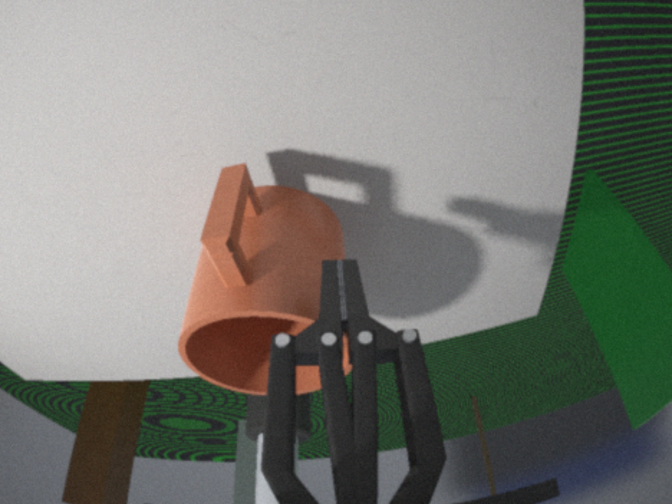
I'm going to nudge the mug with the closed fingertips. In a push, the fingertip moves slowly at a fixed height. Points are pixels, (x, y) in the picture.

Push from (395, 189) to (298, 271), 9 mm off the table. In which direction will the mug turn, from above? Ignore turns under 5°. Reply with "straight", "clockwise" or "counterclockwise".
clockwise
